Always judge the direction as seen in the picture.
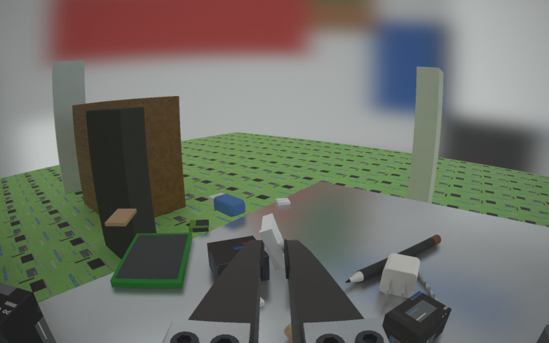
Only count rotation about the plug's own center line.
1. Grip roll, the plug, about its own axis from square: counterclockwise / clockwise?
Counterclockwise
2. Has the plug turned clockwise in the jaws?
No
